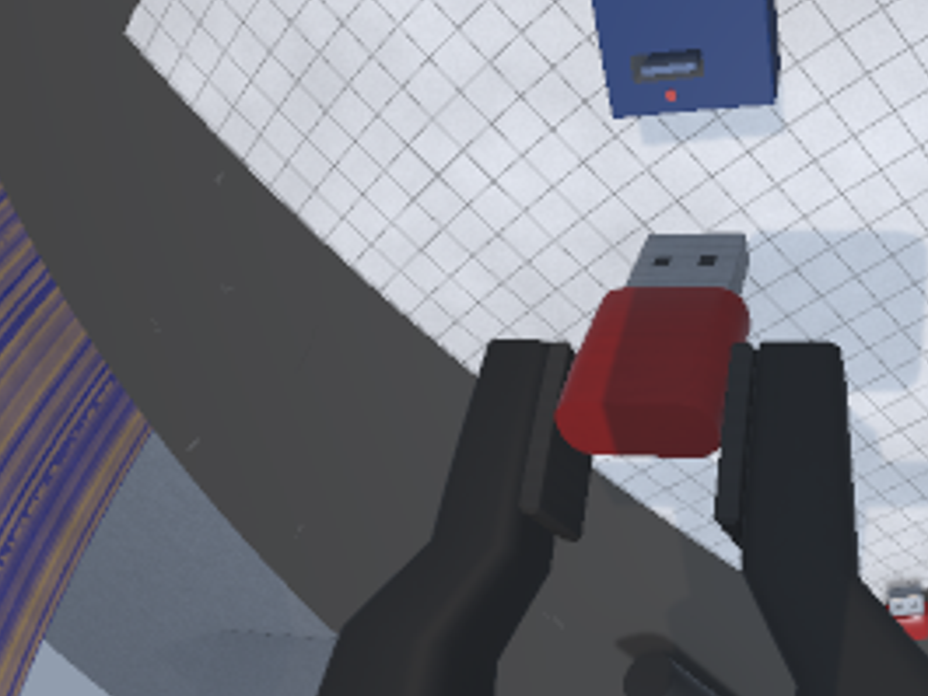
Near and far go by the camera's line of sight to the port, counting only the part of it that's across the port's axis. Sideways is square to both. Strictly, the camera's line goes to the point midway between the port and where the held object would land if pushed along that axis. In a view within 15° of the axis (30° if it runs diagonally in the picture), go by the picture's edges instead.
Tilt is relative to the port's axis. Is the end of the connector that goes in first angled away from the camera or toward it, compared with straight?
toward
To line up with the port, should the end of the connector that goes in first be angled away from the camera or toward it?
away
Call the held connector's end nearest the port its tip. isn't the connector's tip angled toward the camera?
yes
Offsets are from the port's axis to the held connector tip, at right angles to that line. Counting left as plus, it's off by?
-12.5 mm
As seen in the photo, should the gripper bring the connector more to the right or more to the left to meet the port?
It should bring it more to the left.
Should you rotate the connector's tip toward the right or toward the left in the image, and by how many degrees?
Toward the left, 5°
